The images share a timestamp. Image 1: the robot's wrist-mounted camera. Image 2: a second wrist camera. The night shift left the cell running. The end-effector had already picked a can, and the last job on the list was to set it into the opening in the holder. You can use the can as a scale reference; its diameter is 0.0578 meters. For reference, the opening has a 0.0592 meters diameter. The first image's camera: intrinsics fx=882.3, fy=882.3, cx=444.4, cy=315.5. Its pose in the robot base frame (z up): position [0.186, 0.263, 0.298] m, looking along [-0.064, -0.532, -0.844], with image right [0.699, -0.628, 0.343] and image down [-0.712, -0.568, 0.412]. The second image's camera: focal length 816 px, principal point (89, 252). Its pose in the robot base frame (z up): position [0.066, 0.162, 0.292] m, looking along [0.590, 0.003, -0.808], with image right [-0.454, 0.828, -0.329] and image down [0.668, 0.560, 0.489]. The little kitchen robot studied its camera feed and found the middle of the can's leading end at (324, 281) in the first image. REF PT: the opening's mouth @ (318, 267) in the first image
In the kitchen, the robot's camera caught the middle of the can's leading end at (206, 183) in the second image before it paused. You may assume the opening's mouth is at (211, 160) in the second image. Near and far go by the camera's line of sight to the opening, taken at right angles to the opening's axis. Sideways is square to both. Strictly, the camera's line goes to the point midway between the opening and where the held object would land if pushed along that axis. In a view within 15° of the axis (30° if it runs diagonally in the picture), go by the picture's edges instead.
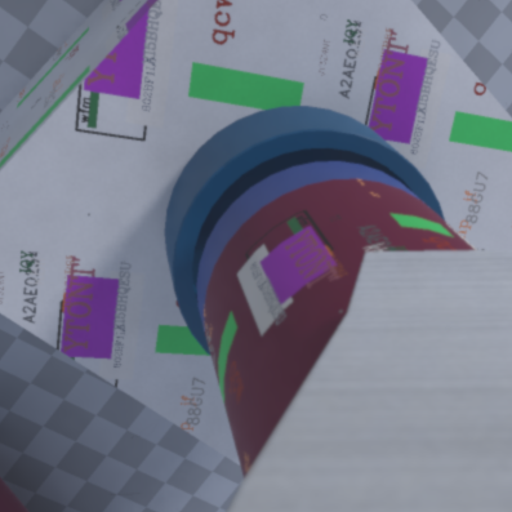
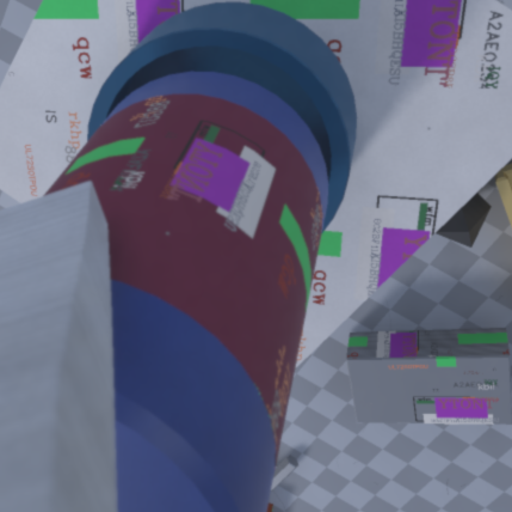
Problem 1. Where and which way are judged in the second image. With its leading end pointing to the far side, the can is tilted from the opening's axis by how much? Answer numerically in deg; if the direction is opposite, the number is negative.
-1

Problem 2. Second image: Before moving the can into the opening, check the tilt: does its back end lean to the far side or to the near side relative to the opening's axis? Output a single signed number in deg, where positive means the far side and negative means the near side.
1

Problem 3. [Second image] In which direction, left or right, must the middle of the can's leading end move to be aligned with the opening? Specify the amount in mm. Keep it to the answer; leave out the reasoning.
left, 1.5 mm

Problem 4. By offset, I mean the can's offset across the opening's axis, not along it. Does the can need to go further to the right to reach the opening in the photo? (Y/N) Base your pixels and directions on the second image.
N

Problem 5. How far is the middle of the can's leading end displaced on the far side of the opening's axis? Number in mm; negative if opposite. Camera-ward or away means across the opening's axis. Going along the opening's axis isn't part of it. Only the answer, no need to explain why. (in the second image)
0.3

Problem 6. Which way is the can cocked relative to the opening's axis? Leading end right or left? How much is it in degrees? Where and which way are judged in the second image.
left, 1 degree

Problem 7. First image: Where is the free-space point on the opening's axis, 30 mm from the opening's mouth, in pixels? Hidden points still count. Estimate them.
(349, 319)

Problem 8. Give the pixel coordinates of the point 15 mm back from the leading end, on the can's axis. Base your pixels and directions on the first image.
(340, 307)

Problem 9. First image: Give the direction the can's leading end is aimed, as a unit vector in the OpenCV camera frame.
[-0.34, -0.40, 0.85]

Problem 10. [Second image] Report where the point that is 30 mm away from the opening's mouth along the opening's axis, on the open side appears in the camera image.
(183, 213)

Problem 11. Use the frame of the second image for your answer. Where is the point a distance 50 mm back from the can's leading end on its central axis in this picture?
(153, 295)

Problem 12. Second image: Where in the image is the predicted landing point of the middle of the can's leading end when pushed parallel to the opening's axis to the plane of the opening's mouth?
(216, 164)

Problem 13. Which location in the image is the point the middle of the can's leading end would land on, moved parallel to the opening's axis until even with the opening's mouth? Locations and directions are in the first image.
(314, 263)

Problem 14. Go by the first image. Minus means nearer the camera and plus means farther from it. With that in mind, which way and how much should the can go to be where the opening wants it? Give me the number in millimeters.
+1.5 mm

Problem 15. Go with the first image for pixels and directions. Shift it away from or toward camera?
Away
